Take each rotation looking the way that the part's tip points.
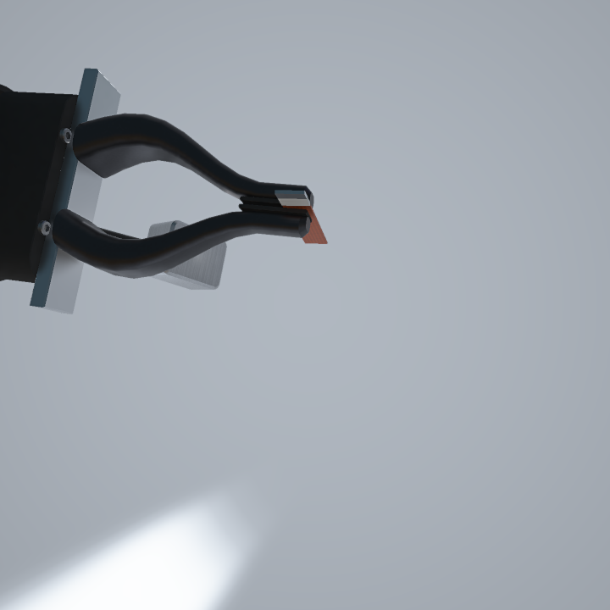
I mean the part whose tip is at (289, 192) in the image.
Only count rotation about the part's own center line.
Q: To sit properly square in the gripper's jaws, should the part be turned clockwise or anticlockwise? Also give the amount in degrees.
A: anticlockwise, 4 degrees
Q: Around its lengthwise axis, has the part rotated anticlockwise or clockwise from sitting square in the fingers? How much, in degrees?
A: clockwise, 4 degrees
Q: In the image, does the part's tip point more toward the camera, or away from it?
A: toward
